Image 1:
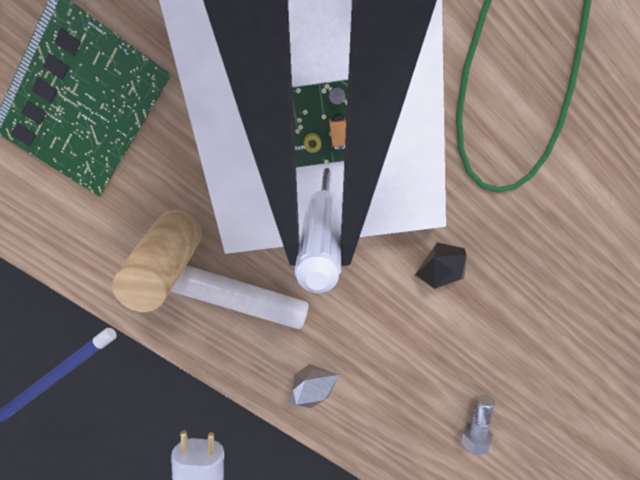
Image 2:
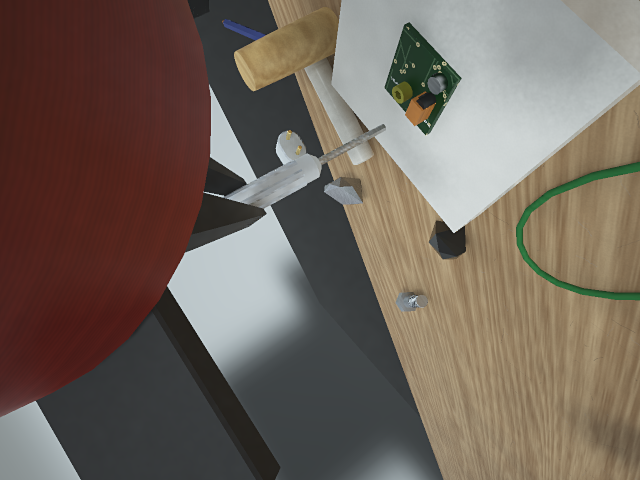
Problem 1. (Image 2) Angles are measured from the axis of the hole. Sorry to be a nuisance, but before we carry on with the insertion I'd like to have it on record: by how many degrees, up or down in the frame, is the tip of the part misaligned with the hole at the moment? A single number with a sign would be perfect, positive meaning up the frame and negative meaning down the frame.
-2°
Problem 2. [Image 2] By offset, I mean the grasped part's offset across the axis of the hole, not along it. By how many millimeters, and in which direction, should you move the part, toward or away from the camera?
7.8 mm toward the camera
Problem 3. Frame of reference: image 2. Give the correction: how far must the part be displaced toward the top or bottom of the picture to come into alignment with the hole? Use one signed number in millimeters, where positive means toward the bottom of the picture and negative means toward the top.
-9.5 mm
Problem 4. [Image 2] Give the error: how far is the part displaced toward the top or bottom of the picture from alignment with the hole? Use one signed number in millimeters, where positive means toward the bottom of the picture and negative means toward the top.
+9.5 mm
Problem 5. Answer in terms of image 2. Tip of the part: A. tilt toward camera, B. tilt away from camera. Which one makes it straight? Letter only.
B
